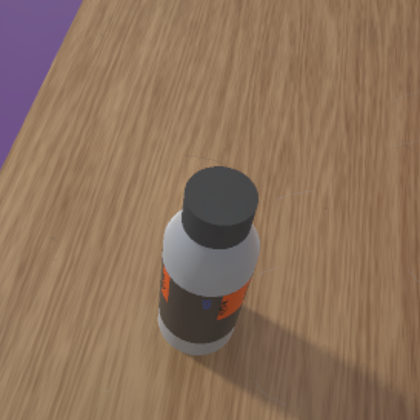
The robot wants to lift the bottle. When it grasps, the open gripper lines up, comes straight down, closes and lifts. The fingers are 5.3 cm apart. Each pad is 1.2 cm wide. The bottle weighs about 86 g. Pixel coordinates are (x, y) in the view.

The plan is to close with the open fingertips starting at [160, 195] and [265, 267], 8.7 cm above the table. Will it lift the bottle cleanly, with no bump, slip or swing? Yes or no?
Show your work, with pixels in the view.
Way in: clear.
The fingers overlap it by 2.1 cm from their tips.
Width at the pads: 2.9 cm
Once gripped, the pads press on it about 25° from head-on.
Weight: about 86 g
Center of mass: [205, 274], 0.3 cm horizontally from the middle of where it's gripped
The pads can hold that.
Answer: Yes
